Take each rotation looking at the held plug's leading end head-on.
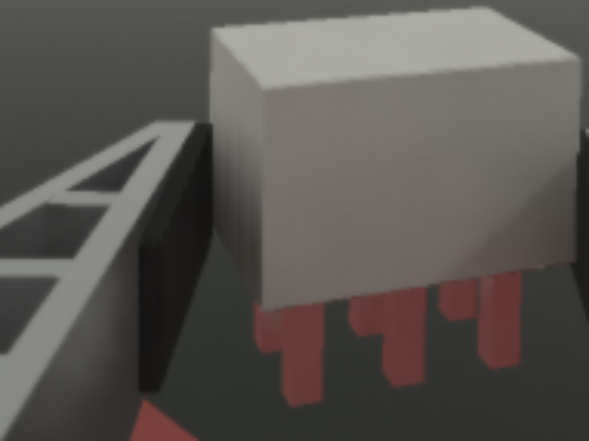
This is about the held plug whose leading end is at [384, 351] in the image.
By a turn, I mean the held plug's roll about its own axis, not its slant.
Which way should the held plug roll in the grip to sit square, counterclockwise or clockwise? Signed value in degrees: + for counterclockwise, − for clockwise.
21
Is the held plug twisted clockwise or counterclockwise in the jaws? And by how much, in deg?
21° clockwise
